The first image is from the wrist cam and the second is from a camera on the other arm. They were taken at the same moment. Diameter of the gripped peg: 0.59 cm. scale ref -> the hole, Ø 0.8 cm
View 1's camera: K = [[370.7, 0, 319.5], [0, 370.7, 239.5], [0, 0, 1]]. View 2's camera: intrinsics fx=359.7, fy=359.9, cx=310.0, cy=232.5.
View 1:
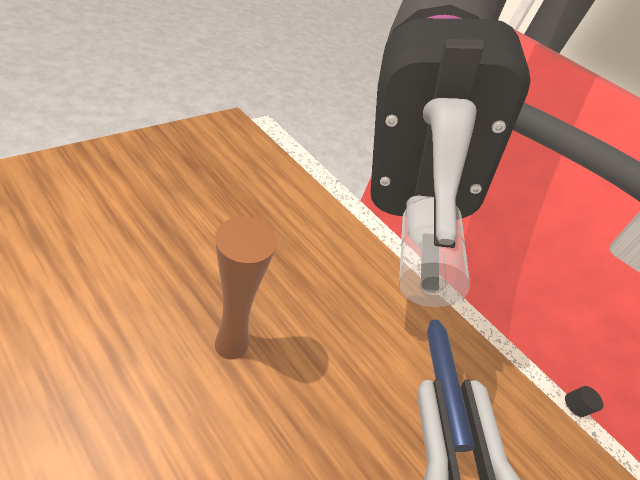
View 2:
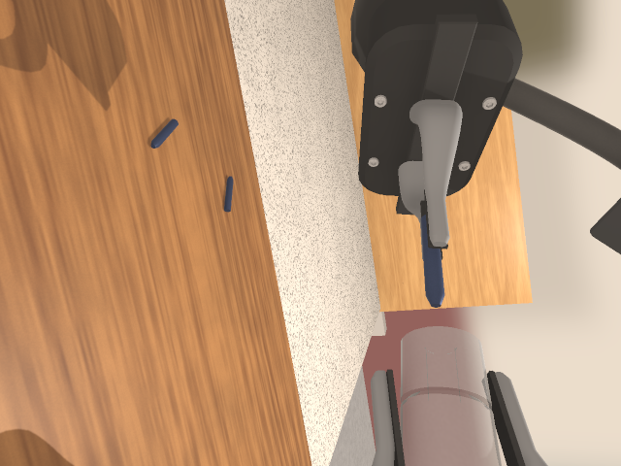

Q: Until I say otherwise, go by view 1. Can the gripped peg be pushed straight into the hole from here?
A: Not yet. Swing the gripped peg's rear end 8.8° to the left and 4.4° toward the viewer, pivoting on its leading end. Then slide it straight in.
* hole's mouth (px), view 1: (433, 286)
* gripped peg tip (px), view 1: (434, 322)
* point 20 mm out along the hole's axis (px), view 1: (435, 339)
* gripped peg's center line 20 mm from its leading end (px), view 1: (449, 388)
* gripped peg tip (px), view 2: (435, 305)
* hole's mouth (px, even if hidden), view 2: (440, 346)
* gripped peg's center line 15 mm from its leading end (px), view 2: (432, 264)
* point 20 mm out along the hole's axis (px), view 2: (435, 289)
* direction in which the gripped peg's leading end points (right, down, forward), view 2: [-0.12, 0.82, -0.56]
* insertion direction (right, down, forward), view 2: [-0.17, 0.71, -0.68]
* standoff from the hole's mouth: 0.0138 m
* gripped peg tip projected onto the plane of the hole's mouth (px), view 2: (439, 346)
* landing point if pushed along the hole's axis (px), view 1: (433, 286)

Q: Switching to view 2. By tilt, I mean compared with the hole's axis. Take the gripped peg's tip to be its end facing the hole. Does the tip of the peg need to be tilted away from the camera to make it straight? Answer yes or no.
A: no

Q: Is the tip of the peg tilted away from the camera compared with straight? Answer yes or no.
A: yes
